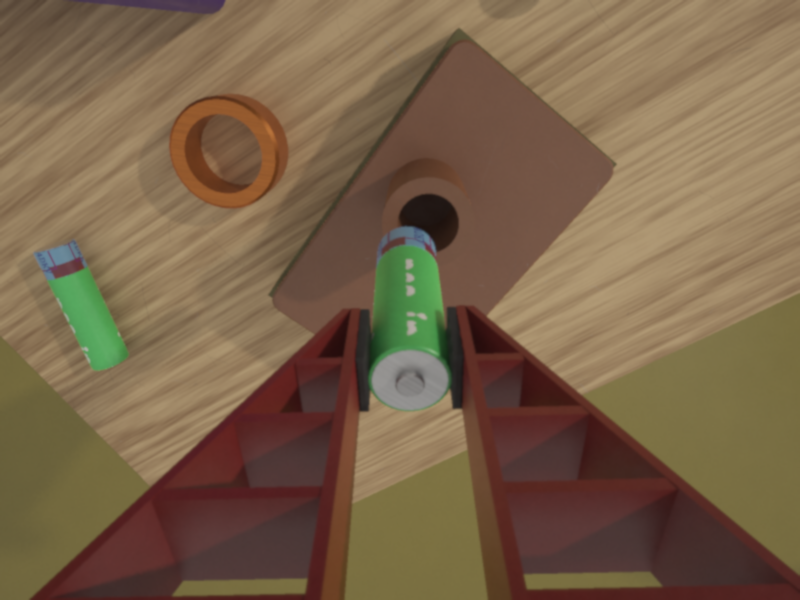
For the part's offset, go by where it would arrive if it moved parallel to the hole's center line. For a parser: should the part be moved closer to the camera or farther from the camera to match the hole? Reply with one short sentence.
It should be moved closer to the camera.
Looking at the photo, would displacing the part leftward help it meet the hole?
No
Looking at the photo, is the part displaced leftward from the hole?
Yes
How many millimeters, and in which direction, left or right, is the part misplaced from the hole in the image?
5.6 mm, left
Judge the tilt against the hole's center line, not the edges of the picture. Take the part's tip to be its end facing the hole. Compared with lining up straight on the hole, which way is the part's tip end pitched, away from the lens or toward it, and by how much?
Toward the lens, 8°
